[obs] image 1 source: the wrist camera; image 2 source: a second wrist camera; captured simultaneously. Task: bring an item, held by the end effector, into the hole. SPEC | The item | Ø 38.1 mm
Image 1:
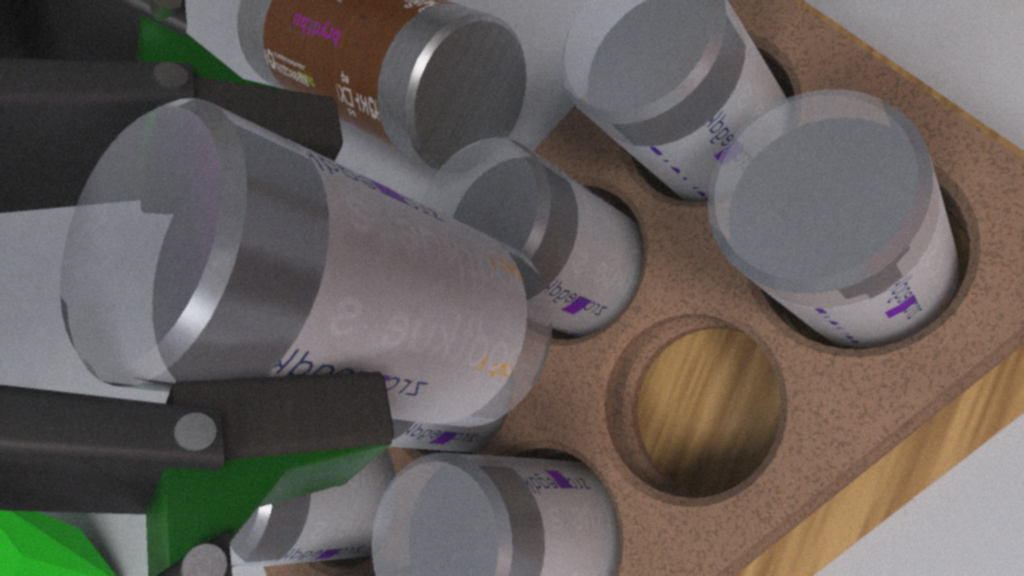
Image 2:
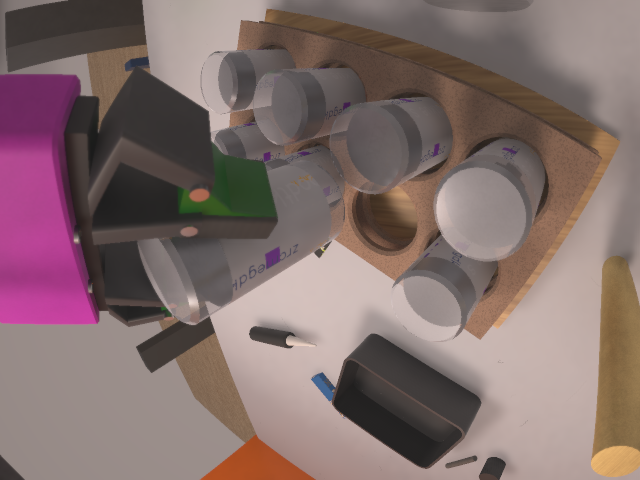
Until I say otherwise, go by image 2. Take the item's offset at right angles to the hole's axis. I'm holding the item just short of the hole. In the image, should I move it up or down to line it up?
down

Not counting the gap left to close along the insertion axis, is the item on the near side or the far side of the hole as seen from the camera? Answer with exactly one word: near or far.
near

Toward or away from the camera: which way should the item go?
Away from the camera

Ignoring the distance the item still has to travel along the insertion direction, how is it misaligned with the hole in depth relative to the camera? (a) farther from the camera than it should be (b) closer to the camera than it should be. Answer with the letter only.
b
